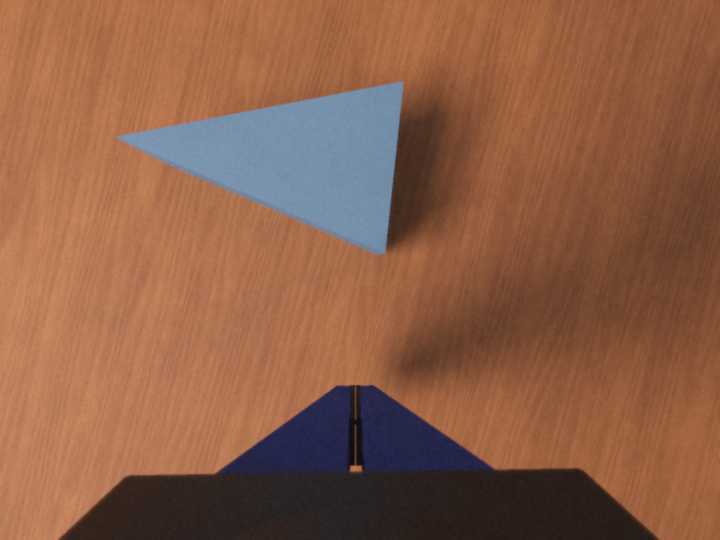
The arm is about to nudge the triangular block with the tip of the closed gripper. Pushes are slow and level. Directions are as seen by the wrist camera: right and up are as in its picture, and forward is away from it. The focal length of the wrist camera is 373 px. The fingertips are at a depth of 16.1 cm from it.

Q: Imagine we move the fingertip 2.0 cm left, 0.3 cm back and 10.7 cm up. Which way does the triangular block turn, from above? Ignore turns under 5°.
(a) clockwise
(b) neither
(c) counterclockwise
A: c

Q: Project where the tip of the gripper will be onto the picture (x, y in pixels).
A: [307, 155]

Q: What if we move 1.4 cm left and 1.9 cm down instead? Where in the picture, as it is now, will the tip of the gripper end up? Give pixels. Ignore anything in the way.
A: [323, 447]

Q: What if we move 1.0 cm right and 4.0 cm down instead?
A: [378, 497]

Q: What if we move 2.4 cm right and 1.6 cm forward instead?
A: [405, 391]

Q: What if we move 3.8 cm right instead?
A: [442, 404]
